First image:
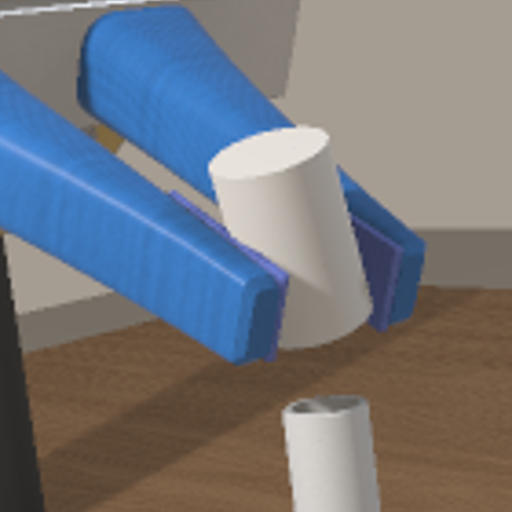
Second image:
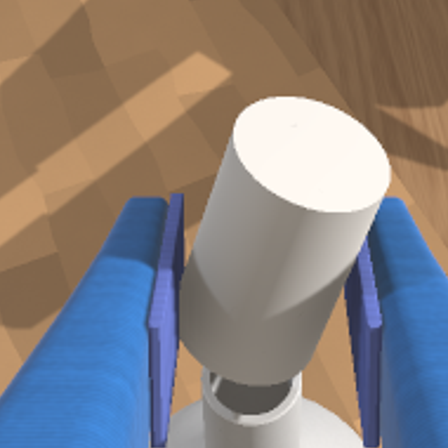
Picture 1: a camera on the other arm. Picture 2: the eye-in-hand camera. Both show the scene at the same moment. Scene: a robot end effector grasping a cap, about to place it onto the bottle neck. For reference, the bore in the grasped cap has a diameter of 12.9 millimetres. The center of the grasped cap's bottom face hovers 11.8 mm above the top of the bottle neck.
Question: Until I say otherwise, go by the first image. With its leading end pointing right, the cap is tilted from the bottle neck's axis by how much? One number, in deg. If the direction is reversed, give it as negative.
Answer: 8
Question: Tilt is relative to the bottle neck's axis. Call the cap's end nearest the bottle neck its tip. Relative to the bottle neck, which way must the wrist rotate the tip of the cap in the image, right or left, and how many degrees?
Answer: Left, 8 degrees
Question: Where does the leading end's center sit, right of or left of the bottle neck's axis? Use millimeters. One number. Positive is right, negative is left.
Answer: 0
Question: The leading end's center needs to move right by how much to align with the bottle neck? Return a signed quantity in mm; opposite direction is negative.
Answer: 0
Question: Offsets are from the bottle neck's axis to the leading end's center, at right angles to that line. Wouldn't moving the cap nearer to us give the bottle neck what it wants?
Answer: Yes
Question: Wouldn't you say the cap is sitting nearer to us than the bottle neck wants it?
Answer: No
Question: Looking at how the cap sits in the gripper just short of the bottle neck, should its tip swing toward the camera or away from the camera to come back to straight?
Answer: Its tip should swing 16° toward the camera.
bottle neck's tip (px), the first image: (325, 405)
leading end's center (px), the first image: (315, 320)
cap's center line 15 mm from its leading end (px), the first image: (288, 223)
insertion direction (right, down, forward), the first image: [0.12, 0.98, 0.13]
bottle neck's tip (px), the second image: (251, 375)
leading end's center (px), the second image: (244, 322)
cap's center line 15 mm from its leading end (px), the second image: (282, 226)
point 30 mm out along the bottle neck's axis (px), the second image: (249, 211)
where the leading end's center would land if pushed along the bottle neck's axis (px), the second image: (245, 382)
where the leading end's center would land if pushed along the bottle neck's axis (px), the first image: (325, 403)
